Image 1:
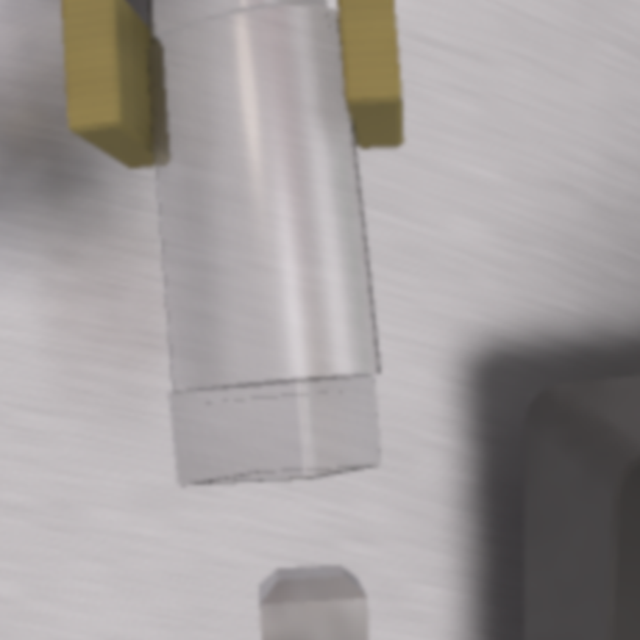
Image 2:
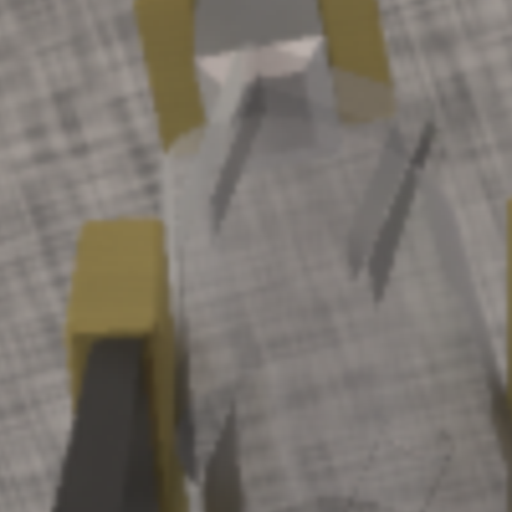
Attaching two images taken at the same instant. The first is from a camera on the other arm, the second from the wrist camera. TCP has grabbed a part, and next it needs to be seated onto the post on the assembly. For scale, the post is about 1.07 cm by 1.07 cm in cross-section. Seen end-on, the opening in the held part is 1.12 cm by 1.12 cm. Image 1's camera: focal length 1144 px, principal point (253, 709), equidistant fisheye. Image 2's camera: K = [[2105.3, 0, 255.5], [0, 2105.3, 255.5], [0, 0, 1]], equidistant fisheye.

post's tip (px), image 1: (310, 572)
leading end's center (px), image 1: (281, 474)
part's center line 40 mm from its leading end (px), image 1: (246, 93)
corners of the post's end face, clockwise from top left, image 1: (276, 568), (340, 564), (345, 576), (277, 580)
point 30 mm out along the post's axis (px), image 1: (292, 280)
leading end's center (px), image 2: (302, 158)
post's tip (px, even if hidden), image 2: (270, 116)
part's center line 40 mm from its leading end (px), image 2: (347, 415)
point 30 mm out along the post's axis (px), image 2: (280, 265)
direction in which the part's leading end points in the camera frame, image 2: [-0.05, -0.43, 0.90]
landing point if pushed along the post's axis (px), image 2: (298, 113)
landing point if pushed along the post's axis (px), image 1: (287, 573)

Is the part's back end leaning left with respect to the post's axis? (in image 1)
yes

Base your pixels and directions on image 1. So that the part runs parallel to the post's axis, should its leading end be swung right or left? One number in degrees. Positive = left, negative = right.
2

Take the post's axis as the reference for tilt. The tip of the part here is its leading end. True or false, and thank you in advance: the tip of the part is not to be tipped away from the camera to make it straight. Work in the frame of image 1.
False

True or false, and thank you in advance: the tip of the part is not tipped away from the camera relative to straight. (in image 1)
True

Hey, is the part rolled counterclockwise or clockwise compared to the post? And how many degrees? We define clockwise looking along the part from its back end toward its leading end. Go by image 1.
clockwise, 31°

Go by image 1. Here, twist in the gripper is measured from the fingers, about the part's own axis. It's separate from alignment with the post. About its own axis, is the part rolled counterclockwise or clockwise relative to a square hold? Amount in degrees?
clockwise, 23°

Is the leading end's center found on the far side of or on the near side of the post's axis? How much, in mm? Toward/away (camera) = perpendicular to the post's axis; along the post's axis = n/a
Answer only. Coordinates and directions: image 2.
0 mm

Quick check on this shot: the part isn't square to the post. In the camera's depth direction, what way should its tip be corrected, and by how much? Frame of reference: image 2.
Away from the camera, 2°

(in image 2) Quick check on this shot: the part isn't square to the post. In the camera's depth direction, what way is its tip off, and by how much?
Toward the camera, 2°
